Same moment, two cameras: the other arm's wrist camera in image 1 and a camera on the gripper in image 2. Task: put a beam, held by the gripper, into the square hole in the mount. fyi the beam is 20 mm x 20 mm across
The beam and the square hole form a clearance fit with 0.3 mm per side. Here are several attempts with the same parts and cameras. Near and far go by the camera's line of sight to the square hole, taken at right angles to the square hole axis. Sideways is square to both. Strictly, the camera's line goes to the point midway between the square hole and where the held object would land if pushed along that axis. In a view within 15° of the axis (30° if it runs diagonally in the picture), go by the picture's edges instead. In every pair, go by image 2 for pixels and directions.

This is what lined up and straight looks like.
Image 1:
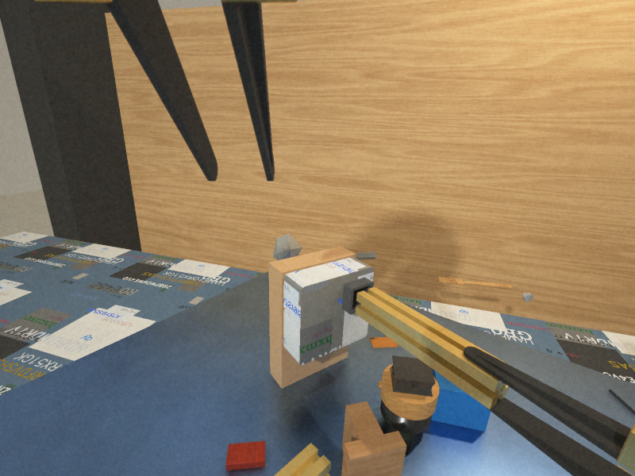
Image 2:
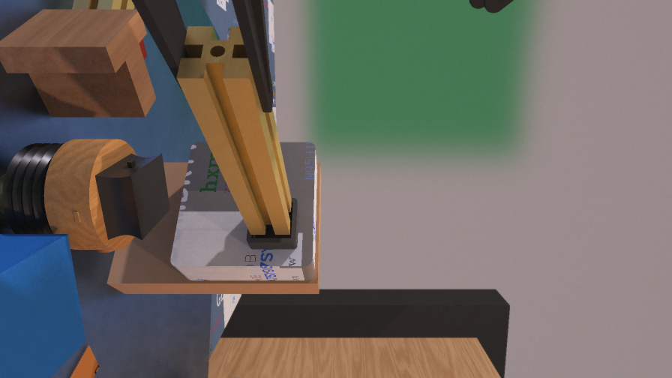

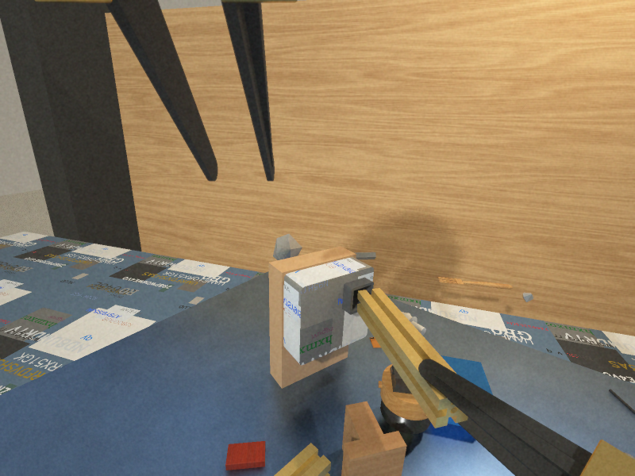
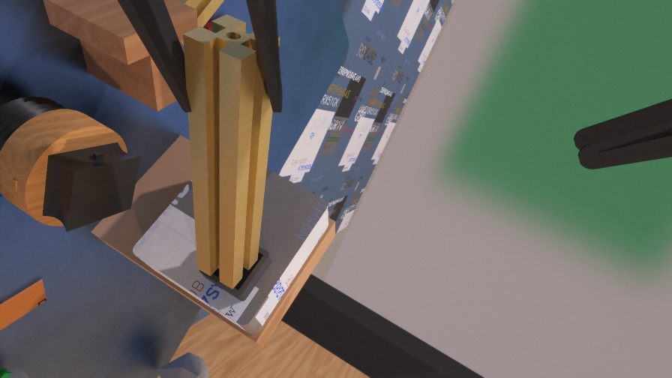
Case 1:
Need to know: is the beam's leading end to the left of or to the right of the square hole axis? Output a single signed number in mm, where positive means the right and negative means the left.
-1.6
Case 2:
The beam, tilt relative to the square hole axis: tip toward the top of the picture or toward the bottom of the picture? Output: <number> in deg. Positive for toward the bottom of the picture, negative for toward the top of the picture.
18
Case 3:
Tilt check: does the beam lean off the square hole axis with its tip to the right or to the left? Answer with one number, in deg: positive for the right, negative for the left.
-11
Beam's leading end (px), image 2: (228, 264)

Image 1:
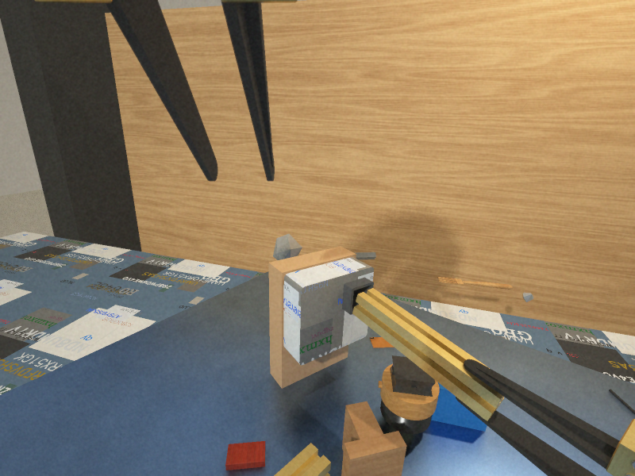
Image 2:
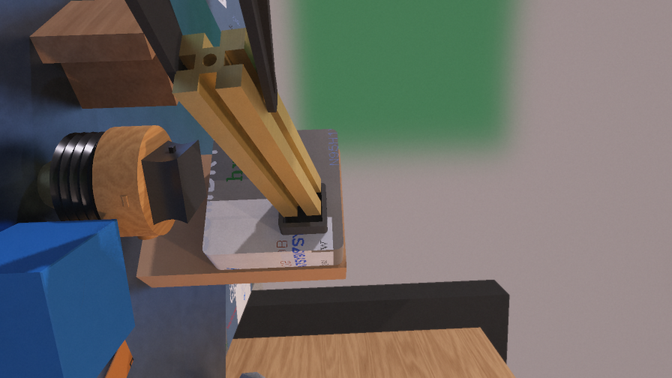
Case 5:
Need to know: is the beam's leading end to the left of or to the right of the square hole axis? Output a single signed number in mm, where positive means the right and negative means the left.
0.4
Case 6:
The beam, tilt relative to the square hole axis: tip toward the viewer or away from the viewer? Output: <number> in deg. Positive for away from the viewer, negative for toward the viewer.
5
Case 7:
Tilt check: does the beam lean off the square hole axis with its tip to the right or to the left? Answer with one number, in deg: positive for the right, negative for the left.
10
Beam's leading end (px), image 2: (302, 198)
